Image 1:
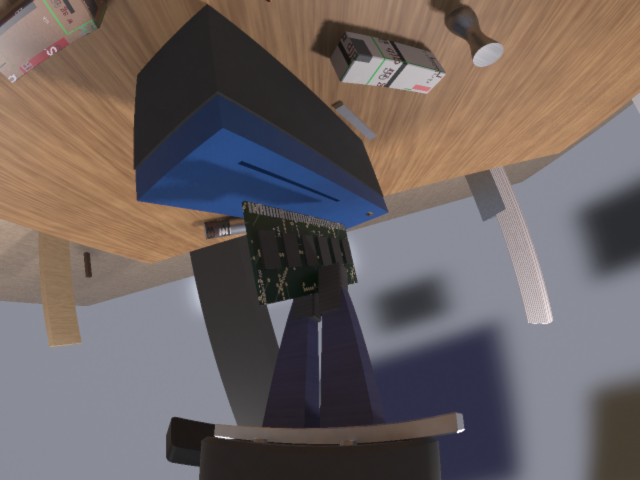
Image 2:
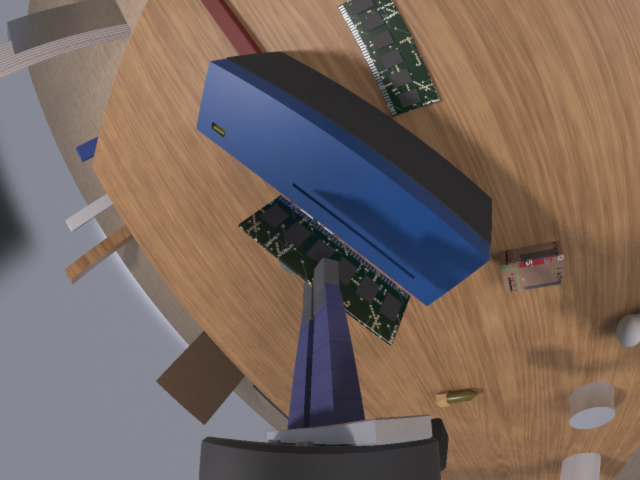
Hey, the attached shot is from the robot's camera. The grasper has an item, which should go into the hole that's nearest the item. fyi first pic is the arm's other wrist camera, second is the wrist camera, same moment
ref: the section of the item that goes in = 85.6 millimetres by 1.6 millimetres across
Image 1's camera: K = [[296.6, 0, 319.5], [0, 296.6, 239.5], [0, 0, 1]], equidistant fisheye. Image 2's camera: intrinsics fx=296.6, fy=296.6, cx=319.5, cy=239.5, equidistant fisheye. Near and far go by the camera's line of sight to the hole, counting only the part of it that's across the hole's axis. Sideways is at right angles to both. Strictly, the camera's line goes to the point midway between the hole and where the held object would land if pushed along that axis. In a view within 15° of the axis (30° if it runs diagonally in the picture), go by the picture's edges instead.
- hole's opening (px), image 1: (301, 186)
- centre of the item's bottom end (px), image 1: (306, 215)
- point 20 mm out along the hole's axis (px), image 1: (313, 225)
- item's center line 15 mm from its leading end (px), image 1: (313, 248)
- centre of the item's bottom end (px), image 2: (345, 245)
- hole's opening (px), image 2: (353, 230)
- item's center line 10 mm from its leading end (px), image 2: (337, 256)
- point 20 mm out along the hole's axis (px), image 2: (337, 251)
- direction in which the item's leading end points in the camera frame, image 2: [0.45, -0.48, 0.75]
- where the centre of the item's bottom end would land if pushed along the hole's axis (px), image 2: (356, 231)
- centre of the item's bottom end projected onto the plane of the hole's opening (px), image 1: (298, 186)
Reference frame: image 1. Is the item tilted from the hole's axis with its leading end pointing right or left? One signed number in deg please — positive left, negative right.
-4
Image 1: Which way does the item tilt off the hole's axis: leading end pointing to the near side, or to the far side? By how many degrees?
near side, 2°
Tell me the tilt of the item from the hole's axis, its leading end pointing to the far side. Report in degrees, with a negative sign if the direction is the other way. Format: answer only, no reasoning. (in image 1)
-2
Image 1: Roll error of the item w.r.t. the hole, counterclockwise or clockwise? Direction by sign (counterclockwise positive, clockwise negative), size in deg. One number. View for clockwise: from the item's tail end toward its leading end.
0
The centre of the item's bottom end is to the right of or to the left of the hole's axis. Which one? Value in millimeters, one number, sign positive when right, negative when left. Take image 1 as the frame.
-2
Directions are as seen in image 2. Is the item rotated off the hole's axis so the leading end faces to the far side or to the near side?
far side
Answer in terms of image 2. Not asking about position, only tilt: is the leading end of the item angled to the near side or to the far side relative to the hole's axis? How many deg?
far side, 5°
